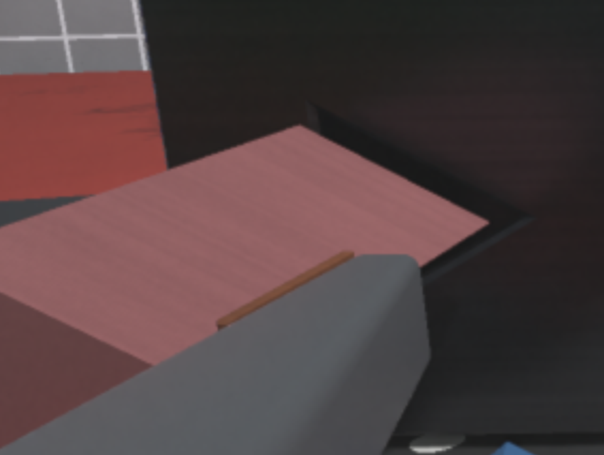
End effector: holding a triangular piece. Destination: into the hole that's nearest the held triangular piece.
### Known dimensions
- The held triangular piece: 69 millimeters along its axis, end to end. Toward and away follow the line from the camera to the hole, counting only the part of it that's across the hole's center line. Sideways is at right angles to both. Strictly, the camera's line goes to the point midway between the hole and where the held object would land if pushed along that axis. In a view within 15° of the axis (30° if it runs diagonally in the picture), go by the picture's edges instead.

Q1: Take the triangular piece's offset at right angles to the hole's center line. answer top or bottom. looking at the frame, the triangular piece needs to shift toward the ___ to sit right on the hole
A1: bottom
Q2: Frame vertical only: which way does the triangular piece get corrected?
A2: Toward the bottom
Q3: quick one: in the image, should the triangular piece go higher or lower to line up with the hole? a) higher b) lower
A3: b
